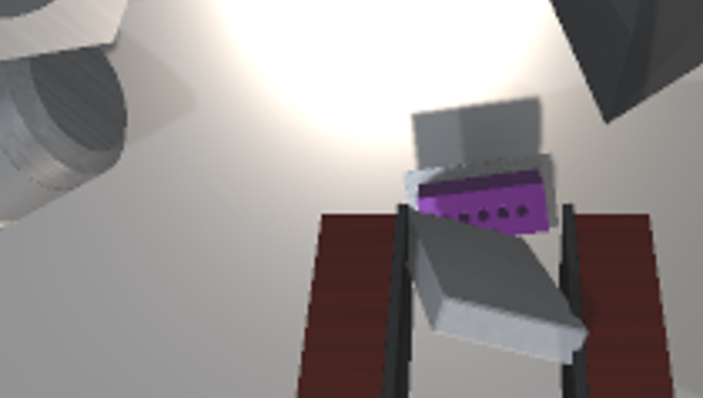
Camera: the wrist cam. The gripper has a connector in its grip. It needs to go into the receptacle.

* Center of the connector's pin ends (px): (452, 221)
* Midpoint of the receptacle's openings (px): (483, 215)
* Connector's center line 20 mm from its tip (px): (484, 281)
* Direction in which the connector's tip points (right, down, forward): [-0.18, -0.31, 0.93]
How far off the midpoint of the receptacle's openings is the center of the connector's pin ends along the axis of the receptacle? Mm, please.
Hard to tell when looking along the axis: probably 10 to 27 mm. A look from the side would settle it.
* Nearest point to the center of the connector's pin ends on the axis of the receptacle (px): (488, 254)
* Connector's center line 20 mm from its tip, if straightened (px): (452, 266)
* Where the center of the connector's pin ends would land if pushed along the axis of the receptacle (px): (452, 186)
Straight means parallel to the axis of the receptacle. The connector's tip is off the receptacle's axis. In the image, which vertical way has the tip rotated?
Up
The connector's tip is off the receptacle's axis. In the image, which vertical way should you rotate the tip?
Down
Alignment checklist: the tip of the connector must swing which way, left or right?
right
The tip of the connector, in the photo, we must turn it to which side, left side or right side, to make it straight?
right
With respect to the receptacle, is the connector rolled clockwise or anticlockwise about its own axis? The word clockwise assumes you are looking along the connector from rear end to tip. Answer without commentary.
Clockwise
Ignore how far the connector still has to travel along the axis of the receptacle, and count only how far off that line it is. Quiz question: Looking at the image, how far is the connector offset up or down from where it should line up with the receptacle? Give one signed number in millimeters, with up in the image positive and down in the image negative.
+3.9 mm
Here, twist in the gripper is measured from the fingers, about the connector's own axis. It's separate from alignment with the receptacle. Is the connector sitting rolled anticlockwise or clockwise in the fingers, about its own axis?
Clockwise
